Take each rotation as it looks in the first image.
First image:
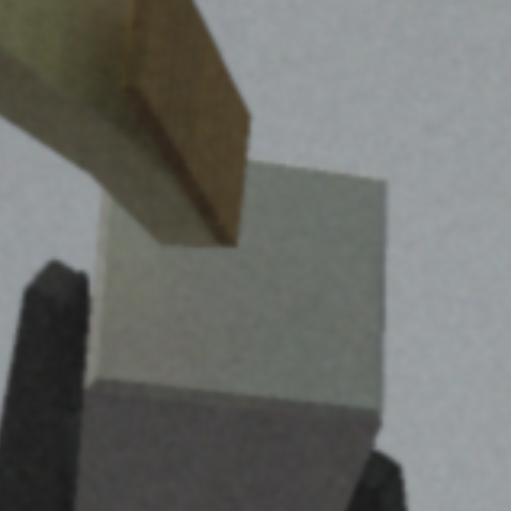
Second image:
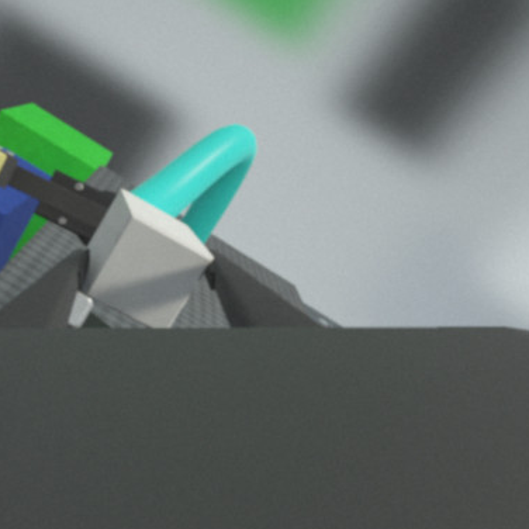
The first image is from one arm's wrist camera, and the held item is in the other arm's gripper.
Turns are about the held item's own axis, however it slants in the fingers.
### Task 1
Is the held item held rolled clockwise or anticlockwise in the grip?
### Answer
Anticlockwise
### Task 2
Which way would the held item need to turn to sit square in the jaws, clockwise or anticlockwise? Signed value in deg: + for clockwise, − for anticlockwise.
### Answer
31
